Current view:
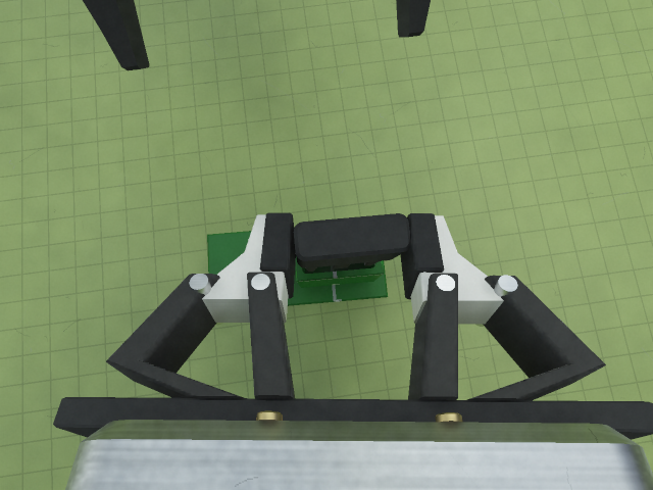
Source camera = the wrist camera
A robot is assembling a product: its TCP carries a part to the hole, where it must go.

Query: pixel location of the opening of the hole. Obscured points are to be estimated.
[338, 259]
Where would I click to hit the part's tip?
[338, 258]
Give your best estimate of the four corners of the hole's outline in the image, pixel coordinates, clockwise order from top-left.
[300, 251], [373, 244], [376, 267], [302, 274]
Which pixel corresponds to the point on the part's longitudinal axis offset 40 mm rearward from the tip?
[350, 241]
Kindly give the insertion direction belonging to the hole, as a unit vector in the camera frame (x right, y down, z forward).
[0.00, 0.18, 0.98]
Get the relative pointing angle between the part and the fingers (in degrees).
65 degrees
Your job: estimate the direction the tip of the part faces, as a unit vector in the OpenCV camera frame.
[-0.05, 0.16, 0.99]
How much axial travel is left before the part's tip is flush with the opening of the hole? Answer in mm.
Unclear when looking along the axis: probably 0 to 12 mm. A look from the side would settle it.
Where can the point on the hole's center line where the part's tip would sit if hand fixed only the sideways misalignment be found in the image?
[338, 258]
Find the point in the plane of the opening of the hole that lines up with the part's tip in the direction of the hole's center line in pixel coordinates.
[338, 259]
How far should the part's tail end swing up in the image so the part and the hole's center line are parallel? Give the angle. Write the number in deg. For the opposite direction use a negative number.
+1
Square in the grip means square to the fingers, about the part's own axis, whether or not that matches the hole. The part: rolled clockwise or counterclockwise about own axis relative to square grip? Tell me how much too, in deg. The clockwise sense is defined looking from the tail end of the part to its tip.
Counterclockwise, 6 degrees
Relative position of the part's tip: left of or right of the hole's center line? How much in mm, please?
0 mm
